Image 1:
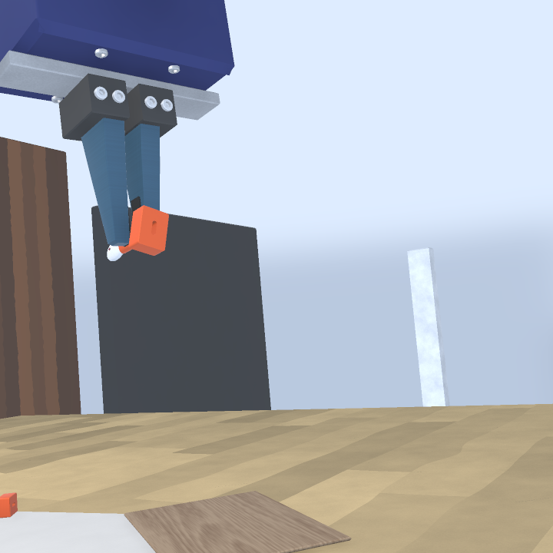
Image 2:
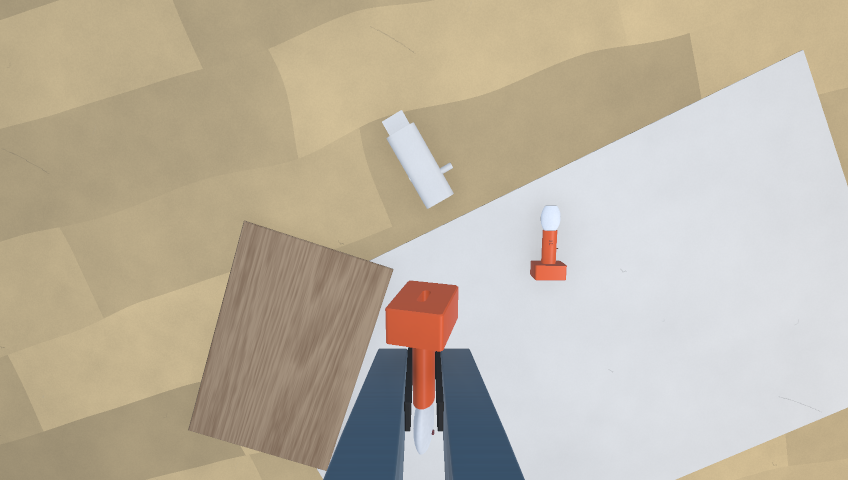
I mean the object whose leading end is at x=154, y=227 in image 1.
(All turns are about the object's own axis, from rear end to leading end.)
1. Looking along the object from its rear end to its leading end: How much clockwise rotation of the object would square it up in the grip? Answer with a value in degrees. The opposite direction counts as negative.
+15.5
